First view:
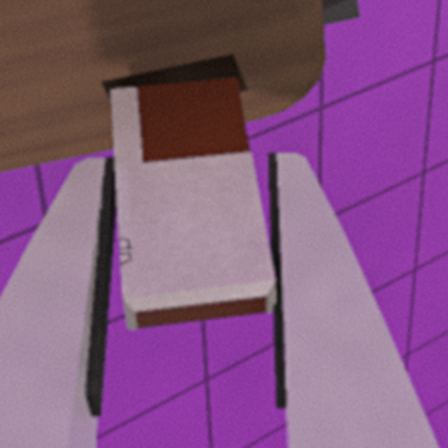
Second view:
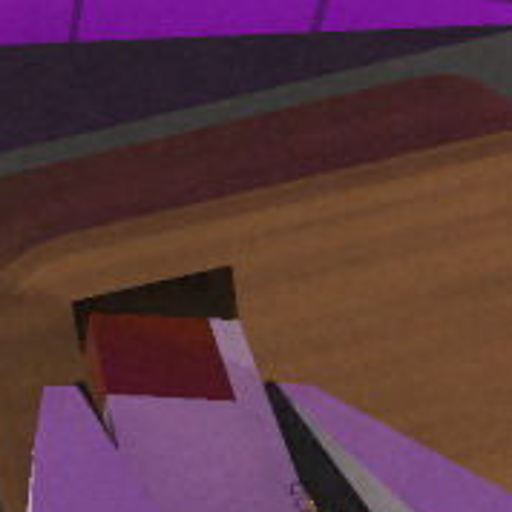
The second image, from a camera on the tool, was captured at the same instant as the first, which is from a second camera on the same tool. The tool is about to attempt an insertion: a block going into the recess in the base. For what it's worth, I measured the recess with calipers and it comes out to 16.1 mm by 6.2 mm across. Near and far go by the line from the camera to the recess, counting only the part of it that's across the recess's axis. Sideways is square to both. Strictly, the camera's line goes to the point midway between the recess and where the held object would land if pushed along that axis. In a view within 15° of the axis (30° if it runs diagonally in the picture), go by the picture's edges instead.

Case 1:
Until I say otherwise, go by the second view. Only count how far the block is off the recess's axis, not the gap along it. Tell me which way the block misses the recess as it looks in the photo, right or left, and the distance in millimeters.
Left, 1 millimeter
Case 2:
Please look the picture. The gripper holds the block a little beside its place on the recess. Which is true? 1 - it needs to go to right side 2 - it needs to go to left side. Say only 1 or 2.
1
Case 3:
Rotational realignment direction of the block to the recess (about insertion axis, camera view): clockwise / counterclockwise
counterclockwise
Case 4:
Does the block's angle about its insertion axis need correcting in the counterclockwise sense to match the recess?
Yes.
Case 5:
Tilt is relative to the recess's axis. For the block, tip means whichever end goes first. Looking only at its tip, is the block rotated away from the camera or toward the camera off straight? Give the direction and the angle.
Toward the camera, 2°
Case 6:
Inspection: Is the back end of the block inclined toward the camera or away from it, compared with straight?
The back end is inclined 2° away from the camera.
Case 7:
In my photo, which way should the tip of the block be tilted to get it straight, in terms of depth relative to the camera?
Away from the camera
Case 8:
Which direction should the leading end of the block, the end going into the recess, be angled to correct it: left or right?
left
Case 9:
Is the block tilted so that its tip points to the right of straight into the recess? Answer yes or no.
yes
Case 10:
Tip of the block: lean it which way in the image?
Left
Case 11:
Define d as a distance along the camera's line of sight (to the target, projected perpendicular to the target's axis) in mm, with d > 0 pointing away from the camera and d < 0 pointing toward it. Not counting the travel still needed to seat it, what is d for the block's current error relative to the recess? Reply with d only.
1
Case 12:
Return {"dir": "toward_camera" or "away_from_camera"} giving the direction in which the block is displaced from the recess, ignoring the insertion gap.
{"dir": "away_from_camera"}
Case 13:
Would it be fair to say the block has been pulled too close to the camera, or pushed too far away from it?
pushed
